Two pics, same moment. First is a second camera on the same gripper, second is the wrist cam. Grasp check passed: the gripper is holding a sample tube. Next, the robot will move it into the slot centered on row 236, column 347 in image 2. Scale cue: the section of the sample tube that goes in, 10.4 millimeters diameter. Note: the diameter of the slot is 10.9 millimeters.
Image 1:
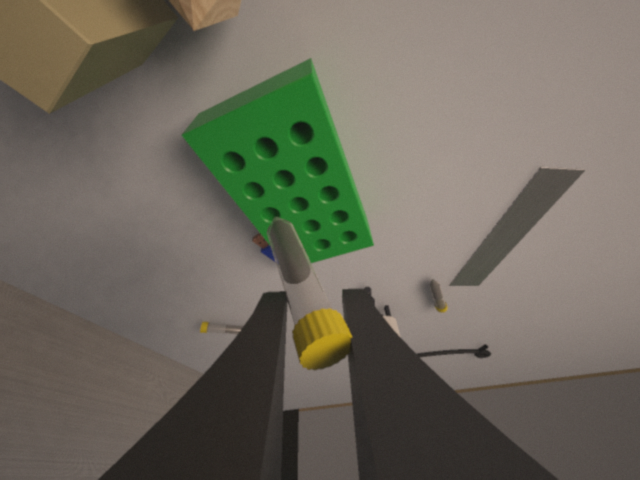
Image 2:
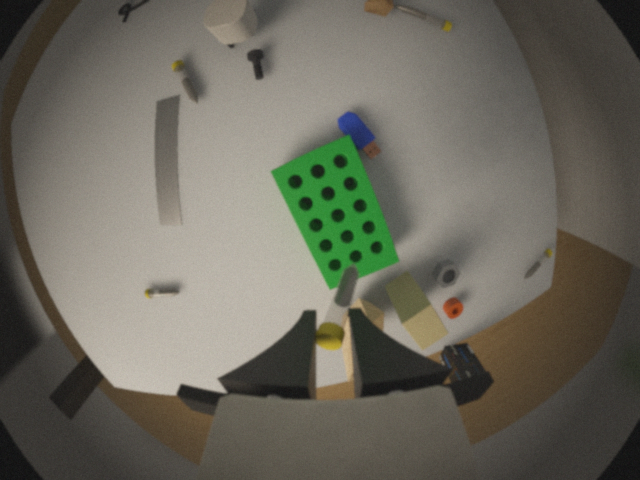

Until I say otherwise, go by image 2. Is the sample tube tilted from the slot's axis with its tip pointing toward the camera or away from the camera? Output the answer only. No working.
Toward
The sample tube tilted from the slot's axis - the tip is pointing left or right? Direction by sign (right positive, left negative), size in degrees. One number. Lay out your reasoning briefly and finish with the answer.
Tip at [353, 265]
50 mm back along its center line: [334, 323]
If it were straight, that would be at [365, 310]
The difference has a component of 34.6 px left
At about 2.16 px/mm, that's 34.6 / 2.16 = 16.0 mm
Its back end leans asin(16.0 / 50) = 19° that way, so its tip points right
Final answer: 19
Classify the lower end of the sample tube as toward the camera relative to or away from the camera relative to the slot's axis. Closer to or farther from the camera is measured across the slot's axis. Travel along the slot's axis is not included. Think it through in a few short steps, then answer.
Image 2: tip at [353, 265], slot at [347, 236]
Image 1: tip at [276, 219], slot at [284, 179]
Let g be the gap along the axis, d the offset away from image 2's camera, and s the offset to the right in image 2
s ≈ -1.6 mm
In image 2 it looks 18.7 mm out along the axis: 0.31 g + 0.95 d + 0.01 s = 18.7
In image 1 it looks 16.4 mm out along the axis: 0.54 g - 0.76 d + 0.37 s = 16.4
Solving: g = 40.6 mm, d = 6.5 mm
Final answer: Away
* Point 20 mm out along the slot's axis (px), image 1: [281, 202]
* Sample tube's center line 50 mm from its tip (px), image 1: [312, 313]
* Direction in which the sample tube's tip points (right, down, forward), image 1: [-0.32, -0.54, 0.78]
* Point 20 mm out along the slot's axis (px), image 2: [350, 244]
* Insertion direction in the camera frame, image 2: [0.02, -0.31, 0.95]
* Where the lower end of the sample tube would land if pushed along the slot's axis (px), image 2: [347, 244]
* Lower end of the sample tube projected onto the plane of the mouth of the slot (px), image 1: [282, 168]
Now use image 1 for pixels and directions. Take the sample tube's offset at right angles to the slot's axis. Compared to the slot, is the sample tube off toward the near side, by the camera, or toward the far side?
Toward the near side, 6.5 mm.
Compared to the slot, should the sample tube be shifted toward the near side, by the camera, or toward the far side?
Toward the far side, 6.5 mm.
